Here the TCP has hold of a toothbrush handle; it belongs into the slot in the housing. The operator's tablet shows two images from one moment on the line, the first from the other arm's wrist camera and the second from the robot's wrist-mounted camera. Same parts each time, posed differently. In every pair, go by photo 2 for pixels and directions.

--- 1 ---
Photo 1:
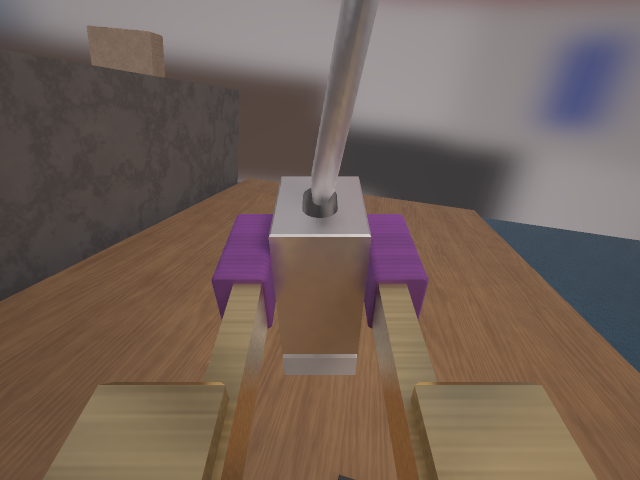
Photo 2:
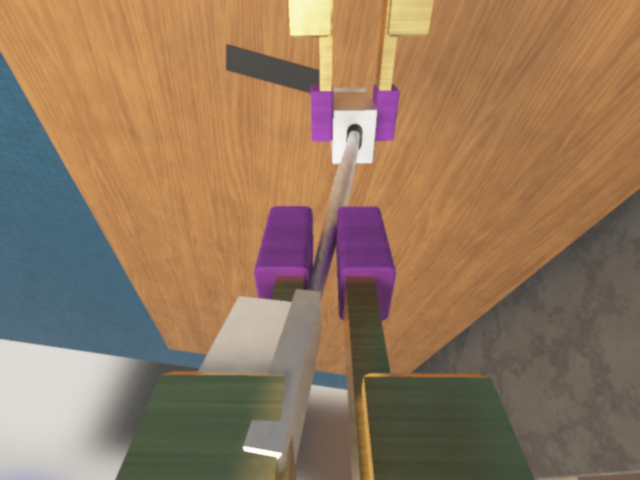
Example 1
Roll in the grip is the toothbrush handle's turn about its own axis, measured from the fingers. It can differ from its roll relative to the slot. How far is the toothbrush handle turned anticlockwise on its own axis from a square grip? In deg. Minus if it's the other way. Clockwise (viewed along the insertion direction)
-0.2

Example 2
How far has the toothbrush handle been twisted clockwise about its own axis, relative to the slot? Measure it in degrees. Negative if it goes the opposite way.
0.0

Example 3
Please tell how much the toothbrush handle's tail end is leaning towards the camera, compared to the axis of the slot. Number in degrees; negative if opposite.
6.4
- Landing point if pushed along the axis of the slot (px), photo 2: [354, 139]

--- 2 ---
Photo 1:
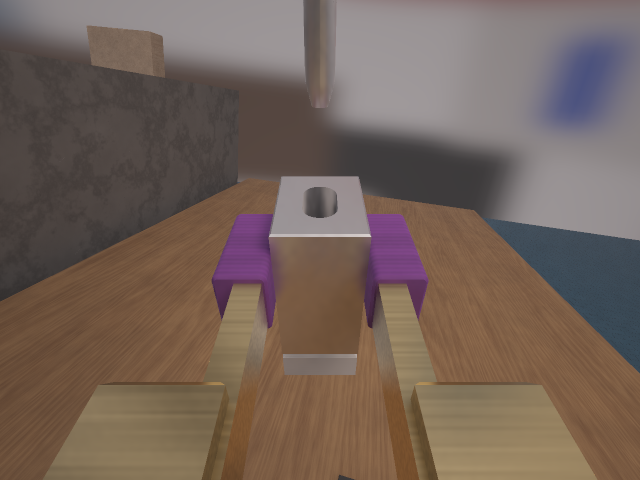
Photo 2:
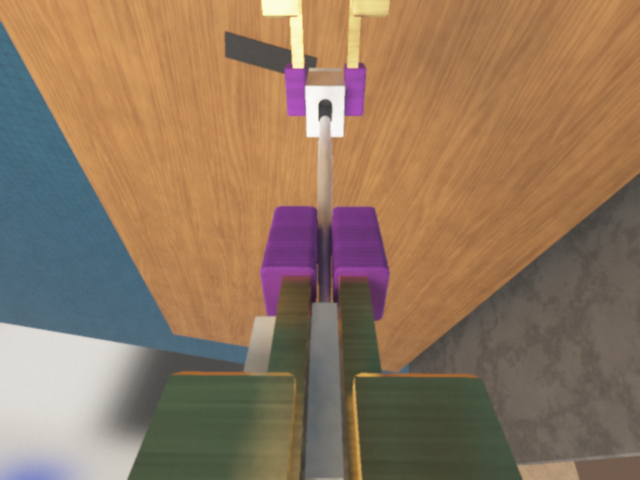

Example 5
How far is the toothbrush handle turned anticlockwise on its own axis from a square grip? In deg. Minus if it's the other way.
0.0

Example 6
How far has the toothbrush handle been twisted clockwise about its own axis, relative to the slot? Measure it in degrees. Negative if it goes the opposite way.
0.0

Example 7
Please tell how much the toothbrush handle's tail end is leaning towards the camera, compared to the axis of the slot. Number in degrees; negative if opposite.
0.0

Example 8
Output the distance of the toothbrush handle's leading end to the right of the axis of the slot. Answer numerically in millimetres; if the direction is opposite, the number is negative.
0.0
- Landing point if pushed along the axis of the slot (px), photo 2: [325, 112]

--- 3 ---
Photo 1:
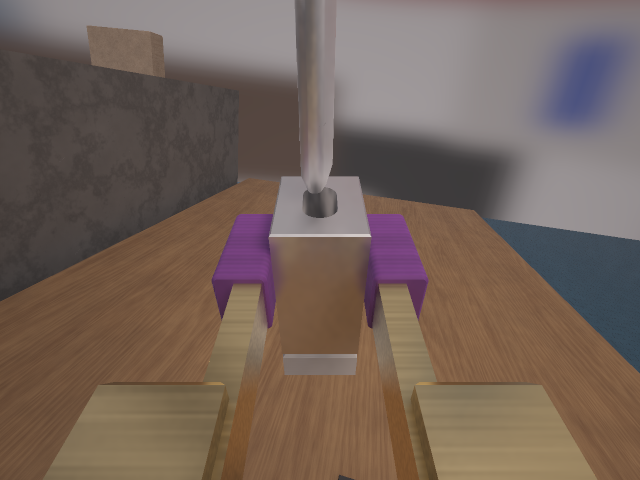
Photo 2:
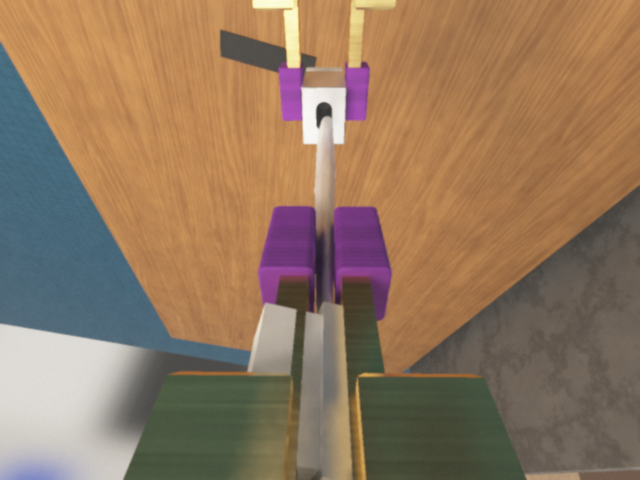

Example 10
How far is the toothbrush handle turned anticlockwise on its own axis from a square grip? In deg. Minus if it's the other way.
-17.9

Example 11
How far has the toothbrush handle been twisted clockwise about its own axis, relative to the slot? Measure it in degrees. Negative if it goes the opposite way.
17.9

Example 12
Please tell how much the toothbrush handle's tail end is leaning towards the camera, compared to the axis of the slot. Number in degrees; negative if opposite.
0.0

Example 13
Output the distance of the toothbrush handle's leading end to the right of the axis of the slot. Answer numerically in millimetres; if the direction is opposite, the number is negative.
0.6
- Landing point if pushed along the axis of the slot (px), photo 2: [325, 124]

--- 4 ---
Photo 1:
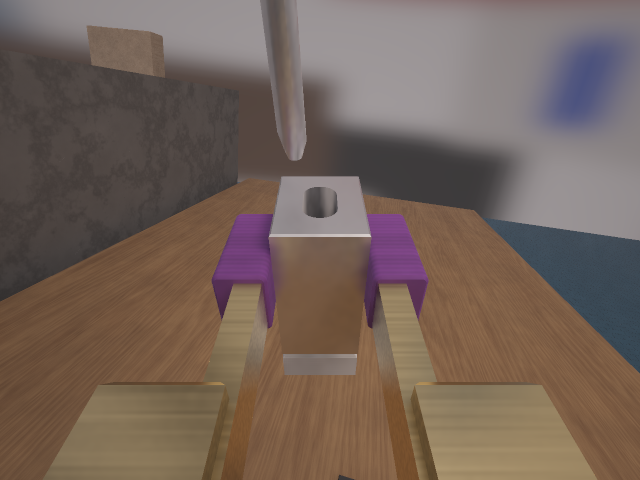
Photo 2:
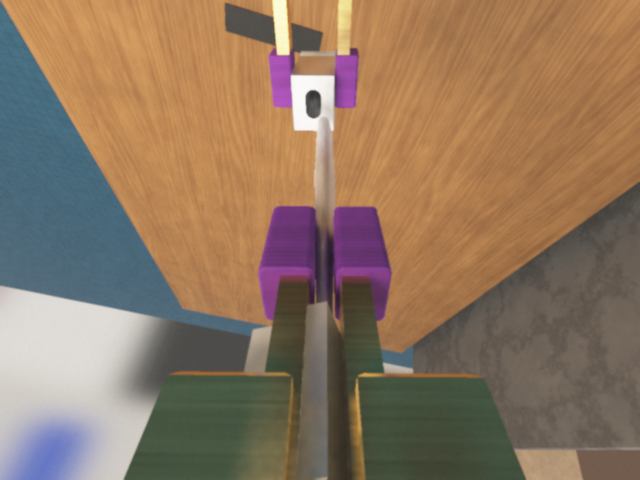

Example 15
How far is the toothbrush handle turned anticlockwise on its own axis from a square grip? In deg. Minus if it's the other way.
16.5

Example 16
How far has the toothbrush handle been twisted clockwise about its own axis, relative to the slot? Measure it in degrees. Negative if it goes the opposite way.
-16.5

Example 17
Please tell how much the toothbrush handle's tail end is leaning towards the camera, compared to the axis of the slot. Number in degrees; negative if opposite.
4.4

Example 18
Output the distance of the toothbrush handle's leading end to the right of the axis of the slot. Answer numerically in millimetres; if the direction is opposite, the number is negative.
6.5
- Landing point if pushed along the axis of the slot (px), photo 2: [325, 118]
